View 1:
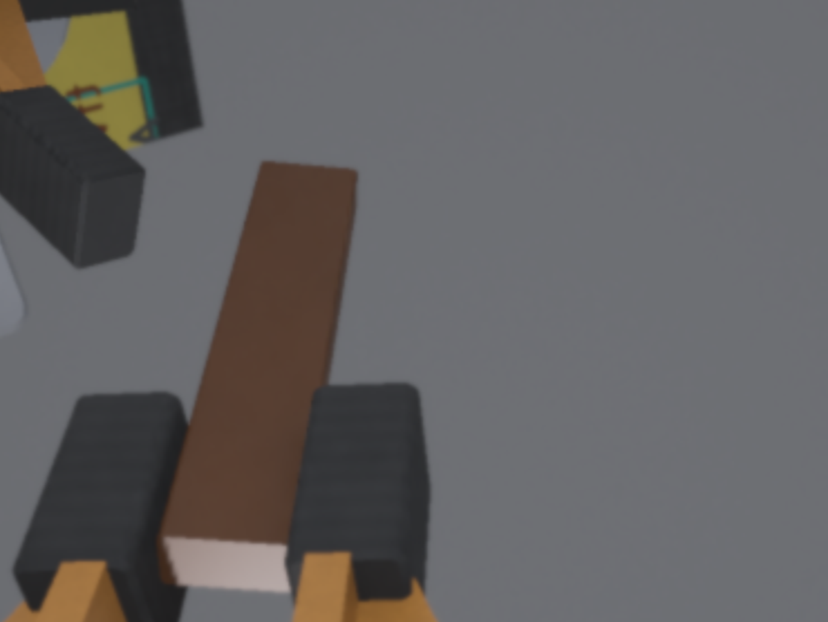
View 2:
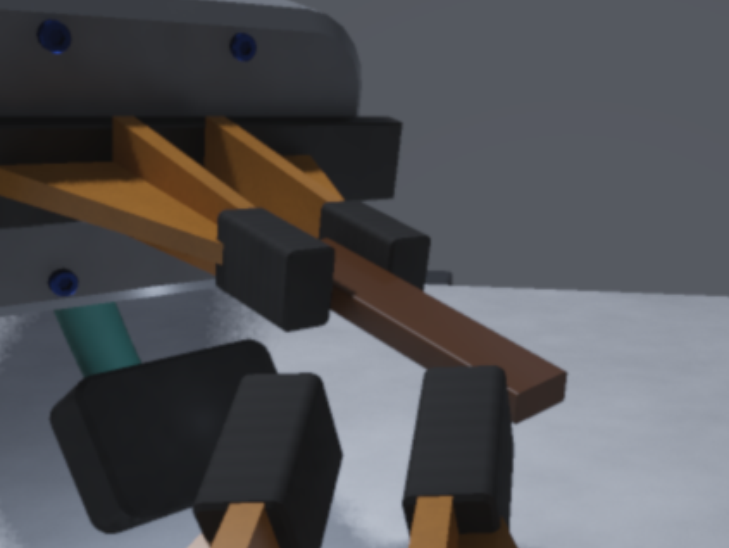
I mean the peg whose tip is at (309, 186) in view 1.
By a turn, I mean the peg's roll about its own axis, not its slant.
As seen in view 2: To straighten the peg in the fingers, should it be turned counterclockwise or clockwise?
Clockwise

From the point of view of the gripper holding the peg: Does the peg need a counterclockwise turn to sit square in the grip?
Yes

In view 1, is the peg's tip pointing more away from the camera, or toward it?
Away
